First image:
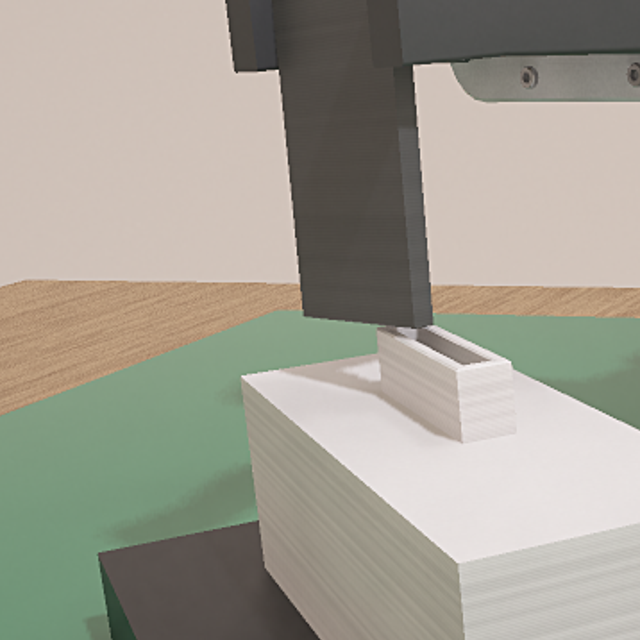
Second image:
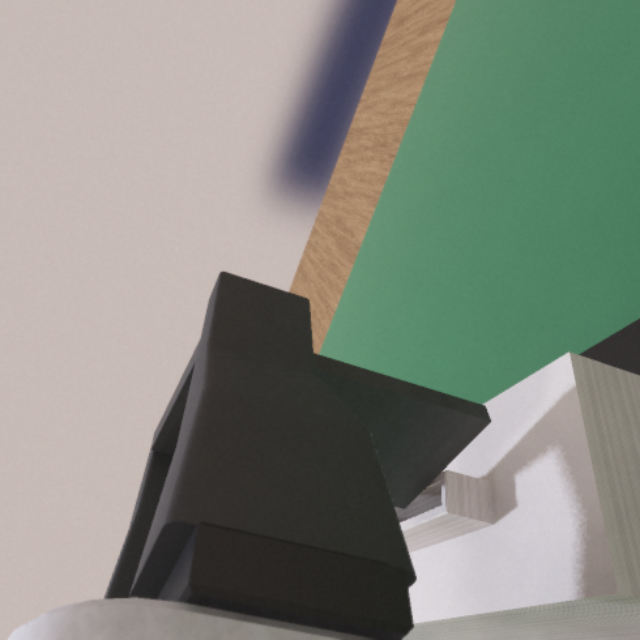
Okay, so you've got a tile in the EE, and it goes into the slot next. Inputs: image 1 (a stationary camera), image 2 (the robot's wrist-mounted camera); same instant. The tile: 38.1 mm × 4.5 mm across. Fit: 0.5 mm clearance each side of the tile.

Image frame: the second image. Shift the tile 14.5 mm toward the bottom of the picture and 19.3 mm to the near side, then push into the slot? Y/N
No. That move goes the wrong way. Swing the tile's back end 4° to the far side, pivoting on its leading end. Roll it 18° clockwise, as seen from its back end. Move the tile 14.5 mm toward the bottom of the picture and 19.3 mm to the far side. Then slide it straight in.
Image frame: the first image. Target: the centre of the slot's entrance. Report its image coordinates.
(438, 342)
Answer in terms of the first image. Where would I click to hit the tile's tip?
(365, 321)
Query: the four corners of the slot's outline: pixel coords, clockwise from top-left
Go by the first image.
(391, 327), (417, 322), (493, 359), (464, 364)
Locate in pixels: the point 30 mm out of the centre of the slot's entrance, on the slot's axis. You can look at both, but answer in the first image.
(424, 179)
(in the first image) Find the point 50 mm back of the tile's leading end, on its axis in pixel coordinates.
(342, 60)
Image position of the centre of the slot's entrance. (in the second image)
(401, 510)
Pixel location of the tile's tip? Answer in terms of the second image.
(443, 460)
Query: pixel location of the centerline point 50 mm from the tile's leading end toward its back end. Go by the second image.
(256, 410)
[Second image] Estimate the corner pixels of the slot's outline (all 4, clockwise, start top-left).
(369, 515), (440, 481), (441, 504), (369, 535)
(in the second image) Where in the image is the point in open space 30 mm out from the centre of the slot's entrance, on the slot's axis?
(299, 485)
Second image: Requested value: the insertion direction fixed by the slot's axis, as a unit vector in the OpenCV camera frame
[0.93, 0.31, 0.22]
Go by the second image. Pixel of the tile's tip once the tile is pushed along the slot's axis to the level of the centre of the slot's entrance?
(447, 461)
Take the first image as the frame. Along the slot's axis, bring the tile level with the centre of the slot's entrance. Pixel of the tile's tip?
(366, 326)
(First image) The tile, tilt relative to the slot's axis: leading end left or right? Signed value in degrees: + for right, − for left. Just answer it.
-1
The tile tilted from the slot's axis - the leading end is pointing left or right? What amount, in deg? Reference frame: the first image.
Left, 1°
